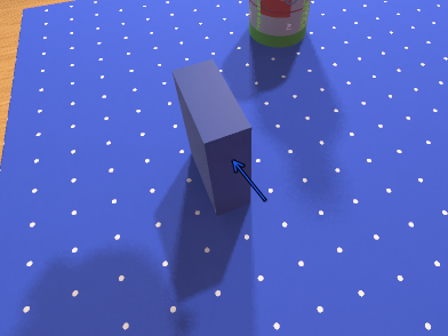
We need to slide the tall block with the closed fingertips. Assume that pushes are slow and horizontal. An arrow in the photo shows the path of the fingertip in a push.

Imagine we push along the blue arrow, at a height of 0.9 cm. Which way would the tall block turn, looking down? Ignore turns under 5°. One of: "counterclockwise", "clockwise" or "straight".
straight
